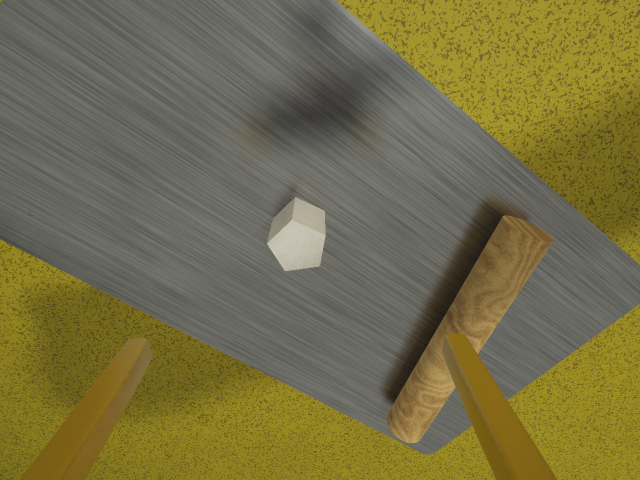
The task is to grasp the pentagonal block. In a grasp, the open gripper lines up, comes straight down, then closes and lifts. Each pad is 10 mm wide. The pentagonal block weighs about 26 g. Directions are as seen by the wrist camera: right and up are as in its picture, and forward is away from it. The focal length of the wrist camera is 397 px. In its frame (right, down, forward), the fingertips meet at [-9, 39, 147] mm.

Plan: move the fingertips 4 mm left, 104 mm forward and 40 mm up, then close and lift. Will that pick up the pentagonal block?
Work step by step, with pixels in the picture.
Open fingertips: [214, 240] and [386, 237]
Their height above the table: 20 mm
Way in: clear.
The fingers overlap it by 15 mm from their tips.
Width at the pads: 32 mm
Once gripped, the pads press on it about 20° from head-on.
Weight: about 26 g
Center of mass: [299, 234], 2 mm horizontally from the middle of where it's gripped
The pads can hold that.
Answer: Yes.
